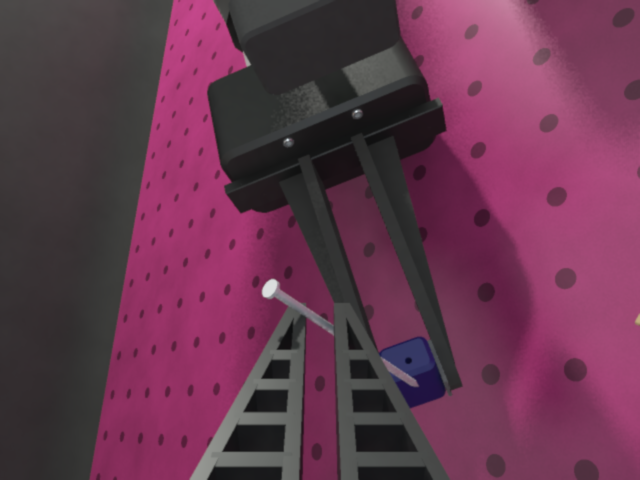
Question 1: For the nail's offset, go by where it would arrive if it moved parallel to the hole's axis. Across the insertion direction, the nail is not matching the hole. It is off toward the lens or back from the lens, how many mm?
Toward the lens, 11 mm.

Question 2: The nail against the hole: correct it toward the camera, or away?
away

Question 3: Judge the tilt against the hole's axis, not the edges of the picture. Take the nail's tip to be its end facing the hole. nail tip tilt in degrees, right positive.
18.7

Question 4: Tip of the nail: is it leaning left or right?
Right.

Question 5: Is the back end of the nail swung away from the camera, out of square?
Yes
